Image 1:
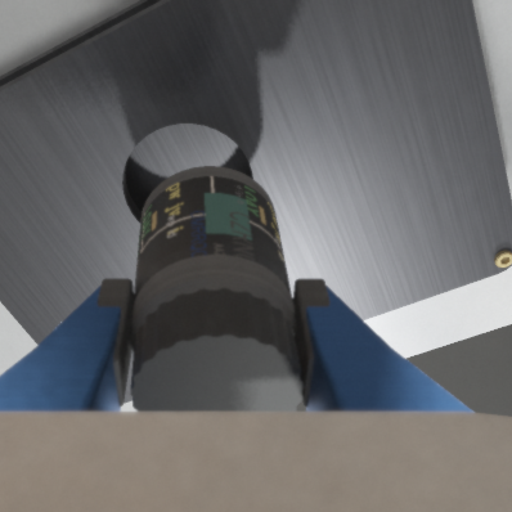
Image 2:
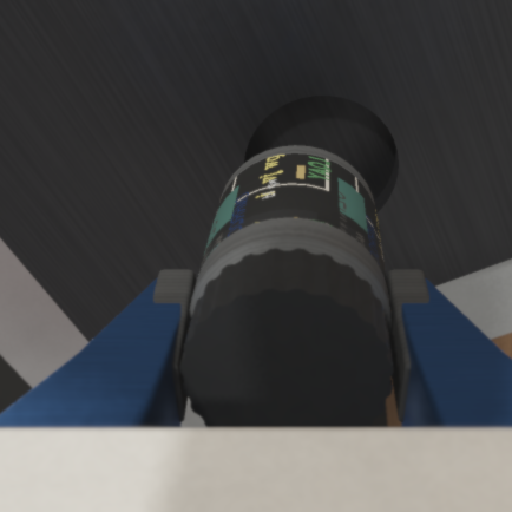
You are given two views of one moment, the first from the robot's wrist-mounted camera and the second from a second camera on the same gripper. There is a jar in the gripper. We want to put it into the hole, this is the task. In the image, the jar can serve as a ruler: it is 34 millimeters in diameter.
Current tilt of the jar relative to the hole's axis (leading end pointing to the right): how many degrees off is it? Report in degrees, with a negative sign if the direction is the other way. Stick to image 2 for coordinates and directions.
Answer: +2
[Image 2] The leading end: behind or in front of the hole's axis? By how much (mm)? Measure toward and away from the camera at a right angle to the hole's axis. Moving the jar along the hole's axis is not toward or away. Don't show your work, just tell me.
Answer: 0.5 mm behind
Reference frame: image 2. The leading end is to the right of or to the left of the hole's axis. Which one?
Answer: Left
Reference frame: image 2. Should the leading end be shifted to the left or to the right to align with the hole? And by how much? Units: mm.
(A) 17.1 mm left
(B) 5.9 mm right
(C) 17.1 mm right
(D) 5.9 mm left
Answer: B
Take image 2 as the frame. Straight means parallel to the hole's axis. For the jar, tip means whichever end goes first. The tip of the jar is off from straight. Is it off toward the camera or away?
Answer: away
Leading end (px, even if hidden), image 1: [208, 221]
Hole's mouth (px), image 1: [188, 187]
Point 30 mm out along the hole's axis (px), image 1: [184, 243]
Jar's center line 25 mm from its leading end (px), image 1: [211, 285]
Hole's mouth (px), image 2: [321, 170]
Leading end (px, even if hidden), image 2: [297, 217]
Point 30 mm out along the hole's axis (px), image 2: [325, 237]
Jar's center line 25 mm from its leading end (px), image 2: [293, 275]
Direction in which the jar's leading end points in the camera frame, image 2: [0.04, -0.54, 0.84]
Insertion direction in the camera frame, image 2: [0.00, -0.61, 0.79]
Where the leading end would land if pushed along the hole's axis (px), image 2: [296, 173]
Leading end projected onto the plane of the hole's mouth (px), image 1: [208, 185]
